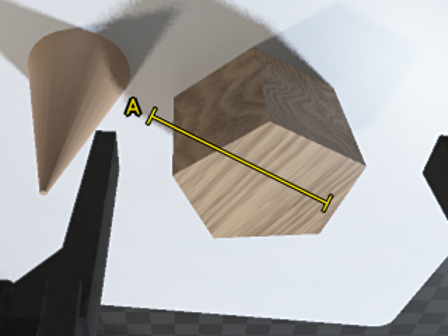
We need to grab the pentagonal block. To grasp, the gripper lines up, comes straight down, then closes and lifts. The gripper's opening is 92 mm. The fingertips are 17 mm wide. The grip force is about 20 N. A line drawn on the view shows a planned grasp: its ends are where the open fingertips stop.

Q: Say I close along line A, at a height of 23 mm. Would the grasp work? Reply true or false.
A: true
